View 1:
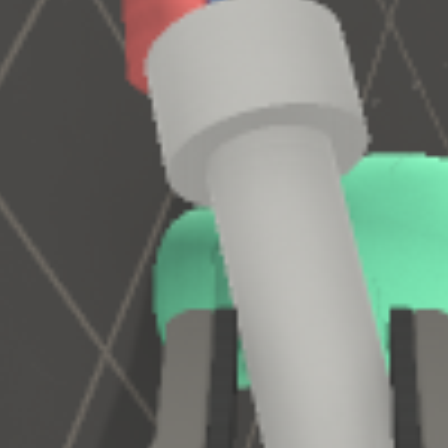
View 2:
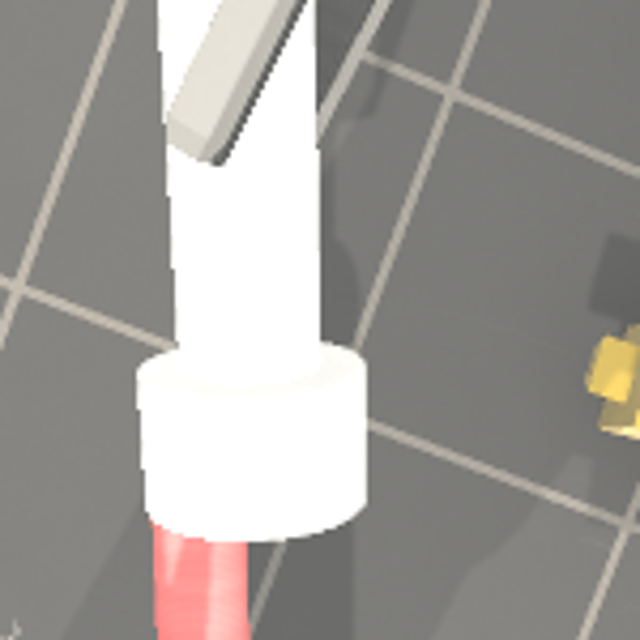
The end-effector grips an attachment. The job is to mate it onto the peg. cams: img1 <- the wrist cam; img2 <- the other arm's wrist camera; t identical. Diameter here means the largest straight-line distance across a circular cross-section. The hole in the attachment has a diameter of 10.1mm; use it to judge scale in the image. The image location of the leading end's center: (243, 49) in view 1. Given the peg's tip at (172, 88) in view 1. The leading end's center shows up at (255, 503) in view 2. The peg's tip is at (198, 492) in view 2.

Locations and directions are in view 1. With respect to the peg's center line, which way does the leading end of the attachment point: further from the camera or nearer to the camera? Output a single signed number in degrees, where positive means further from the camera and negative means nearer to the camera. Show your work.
Leading end at (243, 49)
30 mm back along its center line: (304, 314)
If it were straight, that would be at (270, 321)
The difference has a component of 2.2 px nearer to the camera
At about 4.04 px/mm, that's 2.2 / 4.04 = 0.5 mm
Its back end leans asin(0.5 / 30) = 1° that way, so its leading end points further from the camera
Answer: +1

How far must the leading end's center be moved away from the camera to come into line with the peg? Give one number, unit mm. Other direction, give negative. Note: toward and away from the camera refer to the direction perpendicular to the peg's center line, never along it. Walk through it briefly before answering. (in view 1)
View 1: leading end at (243, 49), peg at (172, 88)
View 2: leading end at (255, 503), peg at (198, 492)
Let g be the gap along the axis, d the offset away from view 1's camera, and s the offset to the right in view 1
s ≈ 7.7 mm
In view 1 it looks -3.4 mm out along the axis: 0.86 g + 0.5 d - 0.01 s = -3.4
In view 2 it looks 5.3 mm across the axis (right is positive): -0.93 d - 0.35 s = 5.3
Solving: g = 1.1 mm, d = -8.6 mm
Answer: +8.6

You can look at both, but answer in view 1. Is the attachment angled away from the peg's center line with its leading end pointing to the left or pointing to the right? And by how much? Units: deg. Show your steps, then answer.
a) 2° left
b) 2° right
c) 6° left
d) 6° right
Leading end at (243, 49)
30 mm back along its center line: (304, 314)
If it were straight, that would be at (270, 321)
The difference has a component of 34.5 px to the right
At about 10.63 px/mm, that's 34.5 / 10.63 = 3.2 mm
Its back end leans asin(3.2 / 30) = 6° that way, so its leading end points to the left
Answer: c
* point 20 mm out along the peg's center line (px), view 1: (185, 258)
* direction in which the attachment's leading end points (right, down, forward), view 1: [-0.21, -0.91, 0.36]
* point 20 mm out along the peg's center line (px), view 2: (191, 288)
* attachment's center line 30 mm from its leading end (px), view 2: (242, 169)
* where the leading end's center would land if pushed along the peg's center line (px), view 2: (256, 515)
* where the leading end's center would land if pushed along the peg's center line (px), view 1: (242, 39)
